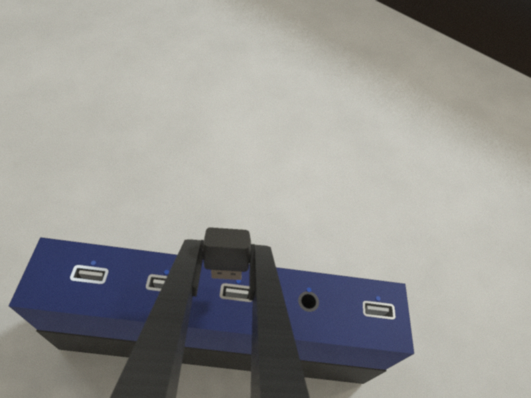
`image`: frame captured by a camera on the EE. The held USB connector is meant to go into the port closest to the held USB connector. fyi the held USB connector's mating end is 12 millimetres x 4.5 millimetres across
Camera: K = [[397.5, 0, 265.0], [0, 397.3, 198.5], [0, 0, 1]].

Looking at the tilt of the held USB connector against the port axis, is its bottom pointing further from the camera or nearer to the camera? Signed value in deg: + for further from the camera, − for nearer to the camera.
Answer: -0.1
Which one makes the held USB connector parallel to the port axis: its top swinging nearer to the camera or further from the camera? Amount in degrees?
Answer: Nearer, 0.1°
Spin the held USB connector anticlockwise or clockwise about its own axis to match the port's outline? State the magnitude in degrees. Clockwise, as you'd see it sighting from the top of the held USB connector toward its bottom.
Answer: Clockwise, 3.0°
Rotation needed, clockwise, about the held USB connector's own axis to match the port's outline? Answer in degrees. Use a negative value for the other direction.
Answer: +3.0
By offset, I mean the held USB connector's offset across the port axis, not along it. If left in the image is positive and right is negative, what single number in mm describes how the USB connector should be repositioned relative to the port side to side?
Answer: -5.3 mm
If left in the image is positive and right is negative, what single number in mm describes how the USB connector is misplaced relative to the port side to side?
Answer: +5.3 mm
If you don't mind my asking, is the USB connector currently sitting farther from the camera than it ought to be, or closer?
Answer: farther
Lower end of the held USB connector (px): (226, 274)
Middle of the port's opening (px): (237, 292)
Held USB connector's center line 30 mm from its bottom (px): (227, 238)
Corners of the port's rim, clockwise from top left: (223, 285), (251, 289), (250, 299), (222, 296)
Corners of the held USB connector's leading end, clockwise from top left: (212, 268), (241, 270), (241, 280), (211, 278)
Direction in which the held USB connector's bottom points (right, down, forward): [-0.09, 0.56, 0.82]
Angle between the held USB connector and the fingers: 65.1°
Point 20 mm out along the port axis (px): (240, 273)
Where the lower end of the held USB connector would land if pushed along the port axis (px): (225, 287)
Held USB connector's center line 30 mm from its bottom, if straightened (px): (230, 239)
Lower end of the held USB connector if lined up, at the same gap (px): (239, 280)
